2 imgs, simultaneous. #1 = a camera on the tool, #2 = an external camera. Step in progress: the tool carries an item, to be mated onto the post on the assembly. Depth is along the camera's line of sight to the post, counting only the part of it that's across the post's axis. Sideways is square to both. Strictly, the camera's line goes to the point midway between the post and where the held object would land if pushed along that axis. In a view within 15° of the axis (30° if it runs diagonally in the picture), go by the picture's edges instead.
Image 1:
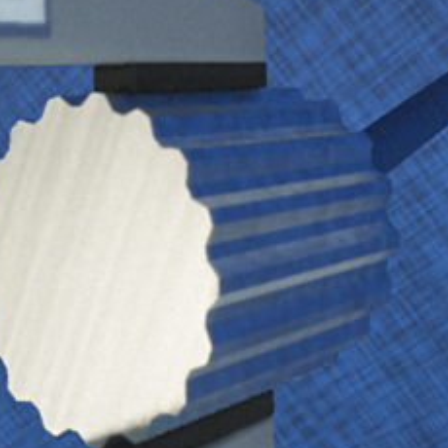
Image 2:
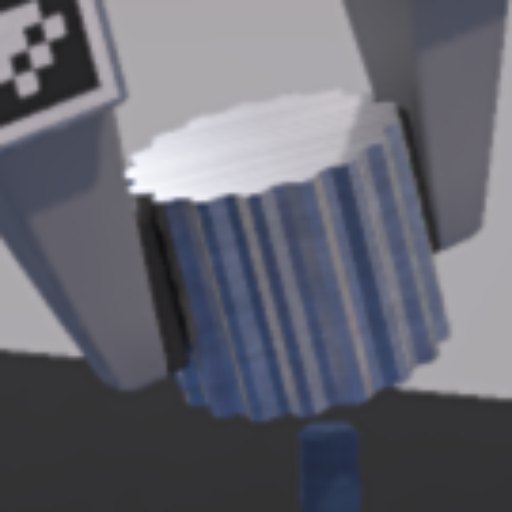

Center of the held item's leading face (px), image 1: (282, 228)
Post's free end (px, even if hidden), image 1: (305, 202)
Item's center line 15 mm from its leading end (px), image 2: (279, 221)
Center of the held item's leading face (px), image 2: (313, 355)
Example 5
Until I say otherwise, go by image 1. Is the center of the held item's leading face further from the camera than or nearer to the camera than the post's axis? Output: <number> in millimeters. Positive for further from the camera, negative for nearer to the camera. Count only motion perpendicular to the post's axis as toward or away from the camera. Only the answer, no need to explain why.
-1.8
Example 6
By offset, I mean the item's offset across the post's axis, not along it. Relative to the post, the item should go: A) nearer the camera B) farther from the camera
B
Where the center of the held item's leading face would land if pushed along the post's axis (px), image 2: (315, 423)
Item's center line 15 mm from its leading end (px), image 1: (166, 252)
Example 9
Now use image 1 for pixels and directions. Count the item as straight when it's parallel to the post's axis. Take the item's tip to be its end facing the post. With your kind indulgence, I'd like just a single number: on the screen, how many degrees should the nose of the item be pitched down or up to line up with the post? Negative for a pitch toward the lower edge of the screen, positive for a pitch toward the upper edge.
+17°
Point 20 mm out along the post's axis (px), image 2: (322, 231)
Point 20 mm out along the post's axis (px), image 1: (183, 291)
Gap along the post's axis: 7.1 mm
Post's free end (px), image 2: (328, 426)
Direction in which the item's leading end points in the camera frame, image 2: [0.26, 0.94, 0.24]
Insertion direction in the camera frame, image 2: [0.04, 1.00, 0.05]
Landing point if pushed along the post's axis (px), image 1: (319, 199)
